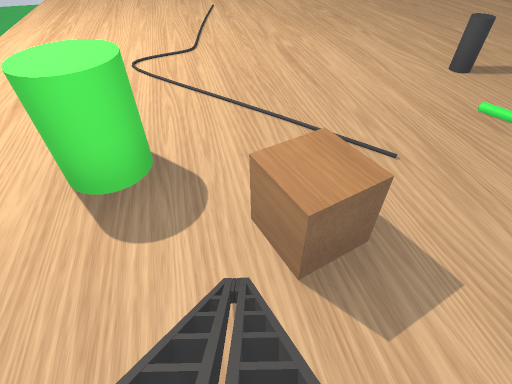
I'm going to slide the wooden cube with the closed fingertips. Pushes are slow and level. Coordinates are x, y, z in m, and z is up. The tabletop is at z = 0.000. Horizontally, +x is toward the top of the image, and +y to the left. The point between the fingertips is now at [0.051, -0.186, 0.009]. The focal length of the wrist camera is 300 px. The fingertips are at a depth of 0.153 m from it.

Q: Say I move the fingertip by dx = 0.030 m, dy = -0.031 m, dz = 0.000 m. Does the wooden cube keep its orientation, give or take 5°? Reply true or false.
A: true

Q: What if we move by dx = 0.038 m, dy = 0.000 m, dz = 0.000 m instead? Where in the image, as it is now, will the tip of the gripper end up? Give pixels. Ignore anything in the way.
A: [239, 227]
